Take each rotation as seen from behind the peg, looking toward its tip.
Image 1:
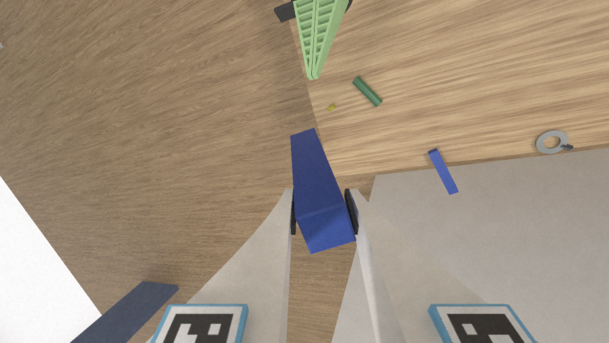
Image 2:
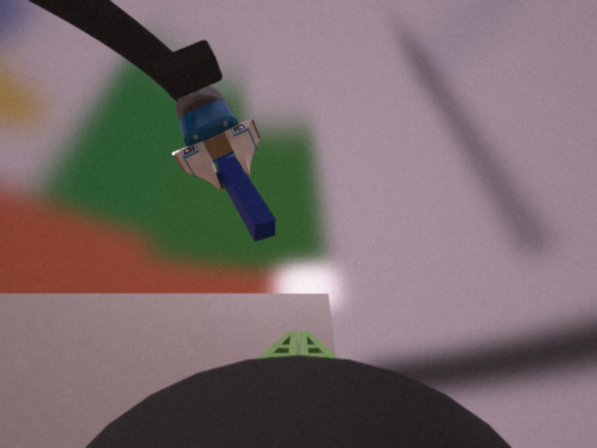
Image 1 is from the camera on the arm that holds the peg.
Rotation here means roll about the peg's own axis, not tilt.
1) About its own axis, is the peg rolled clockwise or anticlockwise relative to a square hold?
anticlockwise
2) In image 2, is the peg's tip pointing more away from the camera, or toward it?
toward
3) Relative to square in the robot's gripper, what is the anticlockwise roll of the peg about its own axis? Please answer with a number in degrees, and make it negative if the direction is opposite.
18
